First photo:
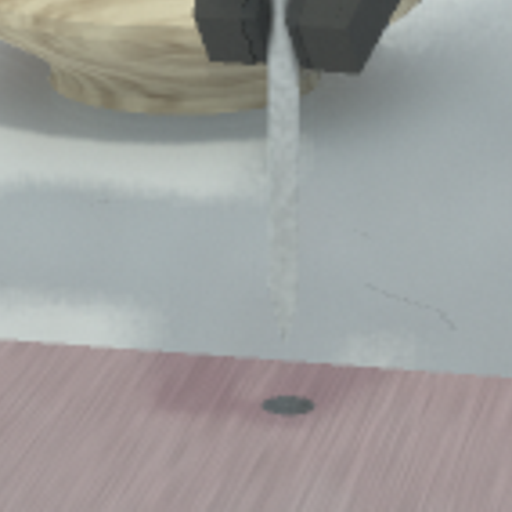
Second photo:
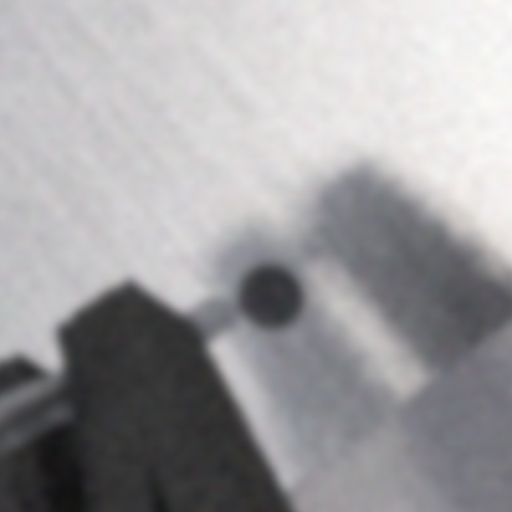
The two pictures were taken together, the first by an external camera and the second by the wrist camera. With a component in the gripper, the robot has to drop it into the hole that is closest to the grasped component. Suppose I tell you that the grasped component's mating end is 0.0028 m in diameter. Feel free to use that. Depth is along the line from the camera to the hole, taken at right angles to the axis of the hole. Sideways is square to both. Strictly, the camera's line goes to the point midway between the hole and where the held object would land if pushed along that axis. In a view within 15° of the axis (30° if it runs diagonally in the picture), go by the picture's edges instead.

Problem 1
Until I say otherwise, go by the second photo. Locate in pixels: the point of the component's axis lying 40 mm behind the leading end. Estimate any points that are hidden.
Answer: (12, 419)
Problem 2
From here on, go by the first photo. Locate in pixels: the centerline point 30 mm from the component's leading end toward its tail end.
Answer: (282, 29)
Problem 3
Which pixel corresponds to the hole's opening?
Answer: (288, 405)
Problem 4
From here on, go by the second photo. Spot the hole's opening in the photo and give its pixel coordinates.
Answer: (270, 297)
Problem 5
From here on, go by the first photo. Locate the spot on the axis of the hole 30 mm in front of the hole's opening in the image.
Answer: (285, 95)
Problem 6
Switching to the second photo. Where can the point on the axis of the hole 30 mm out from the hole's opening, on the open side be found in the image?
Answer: (120, 374)
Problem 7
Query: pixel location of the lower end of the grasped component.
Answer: (239, 304)
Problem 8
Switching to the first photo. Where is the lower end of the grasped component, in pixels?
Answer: (285, 341)
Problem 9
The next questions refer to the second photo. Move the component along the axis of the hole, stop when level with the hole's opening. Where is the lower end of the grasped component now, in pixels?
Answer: (267, 290)
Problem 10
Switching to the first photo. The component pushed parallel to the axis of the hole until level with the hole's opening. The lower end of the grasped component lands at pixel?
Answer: (285, 407)
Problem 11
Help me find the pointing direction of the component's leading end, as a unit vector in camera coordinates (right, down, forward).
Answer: [0.02, 0.99, 0.13]
